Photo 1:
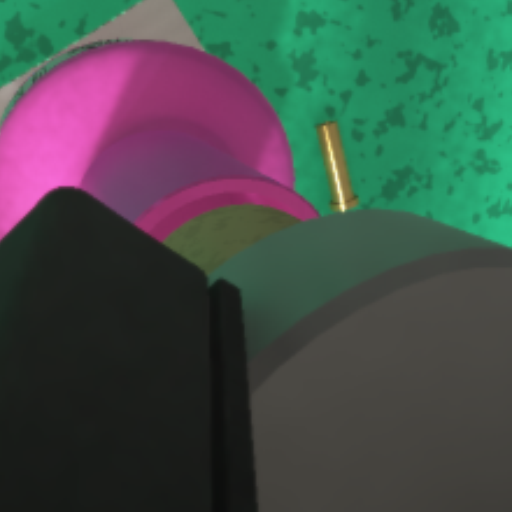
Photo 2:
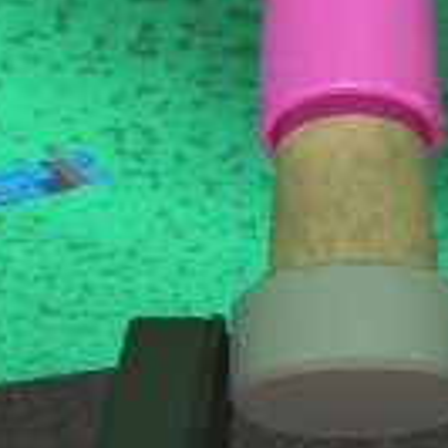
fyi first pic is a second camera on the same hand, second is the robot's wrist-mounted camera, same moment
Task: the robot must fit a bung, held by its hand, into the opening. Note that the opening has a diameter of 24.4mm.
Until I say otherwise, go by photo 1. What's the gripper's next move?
It's lined up and straight, so push it straight in.
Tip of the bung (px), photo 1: (236, 297)
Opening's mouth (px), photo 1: (227, 289)
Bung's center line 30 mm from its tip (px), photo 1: (360, 425)
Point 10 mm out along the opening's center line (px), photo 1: (256, 321)
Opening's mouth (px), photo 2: (350, 139)
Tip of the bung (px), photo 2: (350, 157)
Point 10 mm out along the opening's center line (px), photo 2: (351, 196)
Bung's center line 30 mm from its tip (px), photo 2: (354, 344)
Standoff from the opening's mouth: 3.1 mm
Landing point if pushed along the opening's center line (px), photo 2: (350, 139)
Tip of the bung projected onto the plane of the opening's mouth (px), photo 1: (228, 288)

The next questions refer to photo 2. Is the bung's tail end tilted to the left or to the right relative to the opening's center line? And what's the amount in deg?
0°

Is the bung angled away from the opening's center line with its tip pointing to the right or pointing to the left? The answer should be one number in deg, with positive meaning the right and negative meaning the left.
0
